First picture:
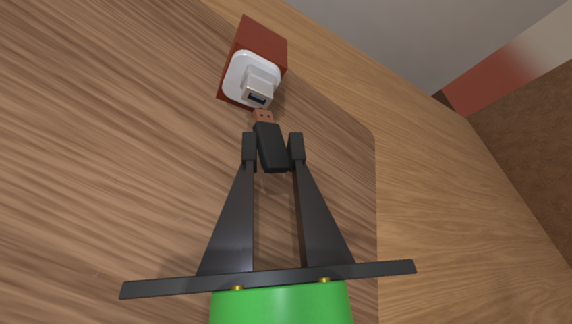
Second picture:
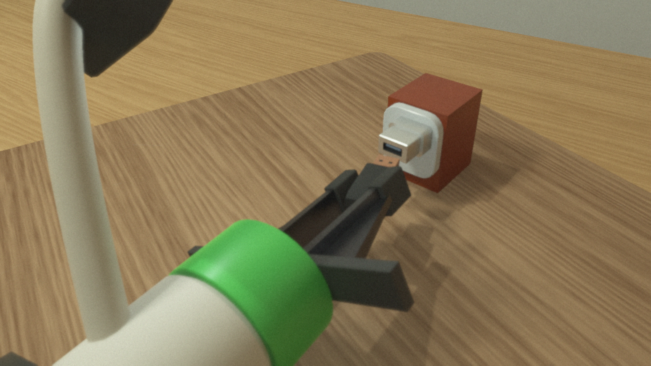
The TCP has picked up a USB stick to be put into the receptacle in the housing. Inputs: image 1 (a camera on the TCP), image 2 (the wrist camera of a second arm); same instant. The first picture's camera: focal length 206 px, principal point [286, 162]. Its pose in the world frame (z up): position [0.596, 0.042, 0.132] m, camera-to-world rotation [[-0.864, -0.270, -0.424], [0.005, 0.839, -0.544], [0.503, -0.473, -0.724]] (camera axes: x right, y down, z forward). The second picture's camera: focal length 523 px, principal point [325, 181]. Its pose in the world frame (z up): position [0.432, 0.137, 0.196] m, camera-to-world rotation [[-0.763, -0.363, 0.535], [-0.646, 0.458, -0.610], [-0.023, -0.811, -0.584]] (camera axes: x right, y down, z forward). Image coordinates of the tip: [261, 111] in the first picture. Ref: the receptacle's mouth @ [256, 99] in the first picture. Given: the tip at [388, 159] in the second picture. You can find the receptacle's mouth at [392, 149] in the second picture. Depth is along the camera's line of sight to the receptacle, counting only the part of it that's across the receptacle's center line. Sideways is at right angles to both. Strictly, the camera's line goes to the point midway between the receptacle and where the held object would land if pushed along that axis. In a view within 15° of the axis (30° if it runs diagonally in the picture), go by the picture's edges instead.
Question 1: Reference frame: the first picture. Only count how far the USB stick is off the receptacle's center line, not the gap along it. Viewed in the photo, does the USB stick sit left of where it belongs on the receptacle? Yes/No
No

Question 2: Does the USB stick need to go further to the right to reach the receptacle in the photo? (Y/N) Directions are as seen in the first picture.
N

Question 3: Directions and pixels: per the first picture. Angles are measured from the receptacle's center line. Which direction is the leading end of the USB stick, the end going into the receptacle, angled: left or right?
left

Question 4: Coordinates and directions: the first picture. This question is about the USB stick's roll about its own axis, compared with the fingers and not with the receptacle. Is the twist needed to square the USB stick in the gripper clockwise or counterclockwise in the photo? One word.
counterclockwise

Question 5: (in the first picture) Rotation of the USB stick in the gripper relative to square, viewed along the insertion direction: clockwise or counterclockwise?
Clockwise

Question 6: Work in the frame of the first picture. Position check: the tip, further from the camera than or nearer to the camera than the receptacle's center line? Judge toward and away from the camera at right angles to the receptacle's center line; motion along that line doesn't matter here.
further

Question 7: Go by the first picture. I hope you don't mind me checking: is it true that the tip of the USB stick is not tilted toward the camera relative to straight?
No

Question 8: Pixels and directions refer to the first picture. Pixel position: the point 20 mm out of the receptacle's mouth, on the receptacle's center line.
[254, 120]

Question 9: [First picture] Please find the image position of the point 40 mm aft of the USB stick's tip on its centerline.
[276, 163]

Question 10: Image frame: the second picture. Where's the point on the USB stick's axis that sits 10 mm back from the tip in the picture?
[383, 169]

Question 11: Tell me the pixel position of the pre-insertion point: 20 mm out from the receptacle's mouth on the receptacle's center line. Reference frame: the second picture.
[371, 165]

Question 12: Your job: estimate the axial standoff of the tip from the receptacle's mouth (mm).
10 mm

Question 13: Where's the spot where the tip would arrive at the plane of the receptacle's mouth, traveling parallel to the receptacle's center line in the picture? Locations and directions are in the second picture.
[399, 152]

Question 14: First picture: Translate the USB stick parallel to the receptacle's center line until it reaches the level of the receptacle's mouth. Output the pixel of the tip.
[262, 101]

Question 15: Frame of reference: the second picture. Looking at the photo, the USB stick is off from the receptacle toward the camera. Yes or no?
Yes

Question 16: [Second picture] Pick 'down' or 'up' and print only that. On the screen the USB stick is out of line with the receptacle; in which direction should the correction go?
up

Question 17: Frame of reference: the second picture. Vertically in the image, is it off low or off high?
Low
